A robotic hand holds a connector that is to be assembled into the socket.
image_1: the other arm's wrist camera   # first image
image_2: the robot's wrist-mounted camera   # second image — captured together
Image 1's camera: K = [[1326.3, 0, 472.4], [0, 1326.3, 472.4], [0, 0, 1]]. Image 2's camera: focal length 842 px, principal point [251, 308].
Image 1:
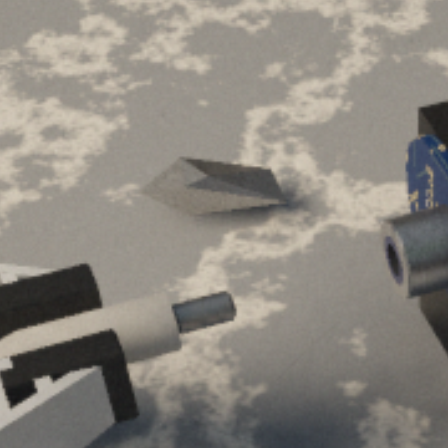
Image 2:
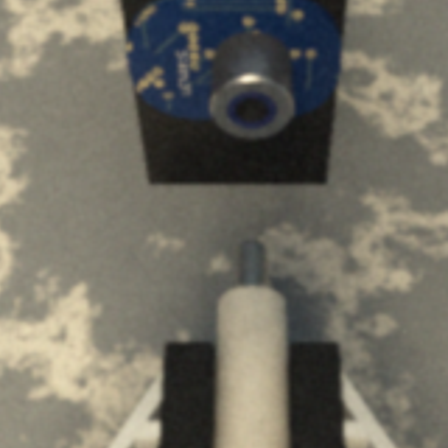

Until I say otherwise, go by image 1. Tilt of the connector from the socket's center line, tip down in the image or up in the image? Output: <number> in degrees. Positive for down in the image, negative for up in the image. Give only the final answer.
0
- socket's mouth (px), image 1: [393, 260]
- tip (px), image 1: [233, 304]
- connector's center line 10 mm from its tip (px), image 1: [178, 319]
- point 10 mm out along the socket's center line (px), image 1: [342, 274]
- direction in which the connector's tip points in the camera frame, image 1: [0.91, -0.30, 0.28]
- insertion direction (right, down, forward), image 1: [0.91, -0.30, 0.28]
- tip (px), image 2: [251, 247]
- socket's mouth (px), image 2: [251, 110]
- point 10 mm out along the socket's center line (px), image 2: [251, 151]
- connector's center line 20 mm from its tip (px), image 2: [251, 356]
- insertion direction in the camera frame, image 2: [0.00, -0.85, 0.53]
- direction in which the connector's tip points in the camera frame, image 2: [0.00, -0.85, 0.53]
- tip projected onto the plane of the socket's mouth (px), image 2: [252, 110]
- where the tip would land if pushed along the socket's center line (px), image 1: [394, 260]
